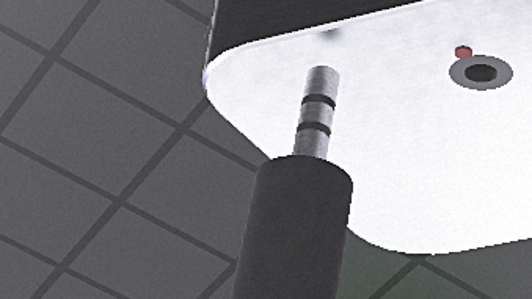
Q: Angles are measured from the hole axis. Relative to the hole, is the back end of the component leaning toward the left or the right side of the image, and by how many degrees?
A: Toward the left side, 2 degrees

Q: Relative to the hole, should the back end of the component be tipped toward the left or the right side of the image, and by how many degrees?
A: Toward the right side, 2 degrees

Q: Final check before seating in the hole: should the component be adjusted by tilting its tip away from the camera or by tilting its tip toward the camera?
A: It should be adjusted by tilting its tip 4° toward the camera.

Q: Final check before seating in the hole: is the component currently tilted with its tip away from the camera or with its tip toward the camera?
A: It is tilted with its tip 4° away from the camera.

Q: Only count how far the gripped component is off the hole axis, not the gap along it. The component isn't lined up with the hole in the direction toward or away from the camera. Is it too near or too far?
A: Too near

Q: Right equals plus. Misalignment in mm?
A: -17 mm

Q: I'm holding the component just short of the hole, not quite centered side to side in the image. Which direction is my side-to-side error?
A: Leftward.
